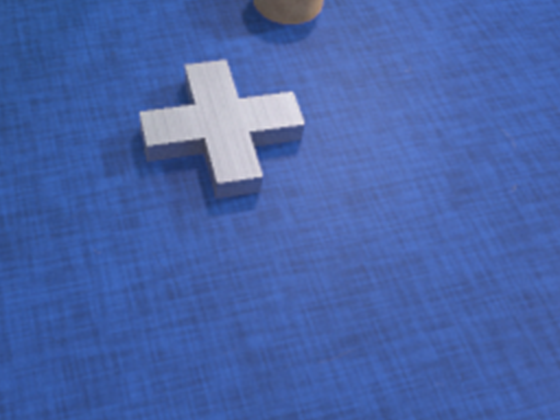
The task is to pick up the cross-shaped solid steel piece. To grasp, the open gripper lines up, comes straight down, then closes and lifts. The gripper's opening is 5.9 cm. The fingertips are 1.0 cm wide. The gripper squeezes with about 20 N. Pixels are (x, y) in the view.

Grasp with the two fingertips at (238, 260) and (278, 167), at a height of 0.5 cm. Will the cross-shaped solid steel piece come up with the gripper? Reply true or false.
false
